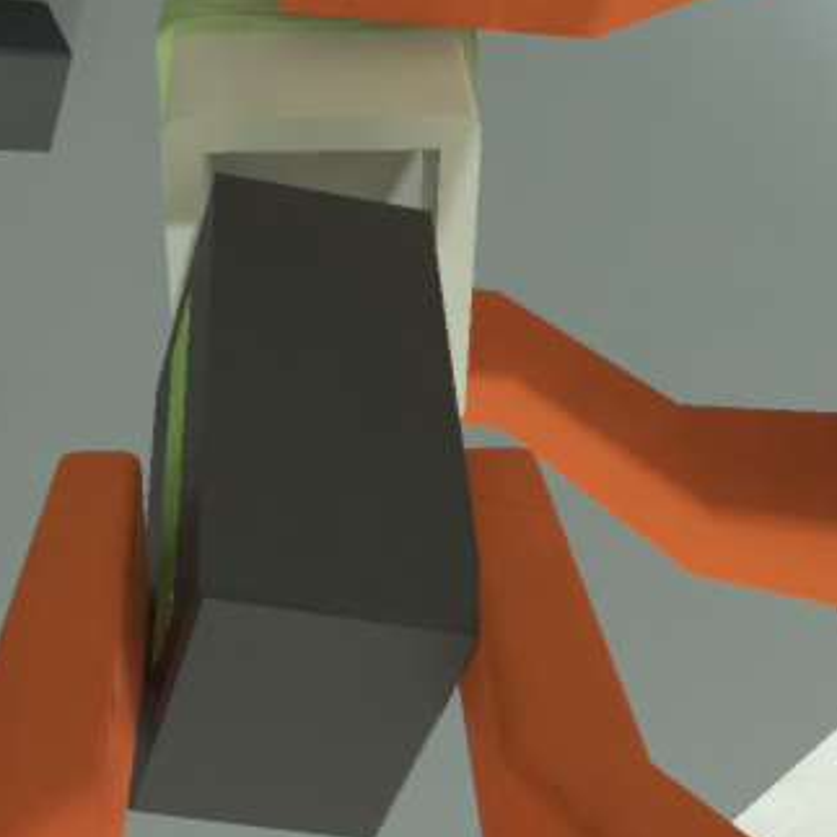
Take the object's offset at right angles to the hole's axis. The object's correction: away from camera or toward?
Away from the camera.
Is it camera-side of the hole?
Yes.
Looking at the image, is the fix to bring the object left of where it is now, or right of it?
The fix is to bring it right.
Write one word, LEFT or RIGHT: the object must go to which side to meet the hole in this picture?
RIGHT
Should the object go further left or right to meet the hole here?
right
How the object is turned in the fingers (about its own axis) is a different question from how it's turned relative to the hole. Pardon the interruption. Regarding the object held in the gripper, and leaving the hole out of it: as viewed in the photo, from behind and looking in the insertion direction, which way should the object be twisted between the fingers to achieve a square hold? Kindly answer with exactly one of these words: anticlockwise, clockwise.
anticlockwise
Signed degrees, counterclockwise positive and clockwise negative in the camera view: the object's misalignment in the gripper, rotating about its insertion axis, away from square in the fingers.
-14°
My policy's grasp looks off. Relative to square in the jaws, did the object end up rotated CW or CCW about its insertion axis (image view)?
CW
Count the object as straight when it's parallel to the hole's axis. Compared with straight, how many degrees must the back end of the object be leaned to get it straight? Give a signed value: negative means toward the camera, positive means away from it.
-5°
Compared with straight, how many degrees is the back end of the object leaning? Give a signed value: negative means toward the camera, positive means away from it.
+5°
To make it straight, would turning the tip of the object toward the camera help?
No
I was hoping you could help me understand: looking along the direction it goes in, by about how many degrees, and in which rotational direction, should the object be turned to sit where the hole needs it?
14° counterclockwise
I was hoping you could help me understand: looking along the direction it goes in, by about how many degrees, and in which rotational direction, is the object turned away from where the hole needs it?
14° clockwise
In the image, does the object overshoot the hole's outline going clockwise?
Yes.
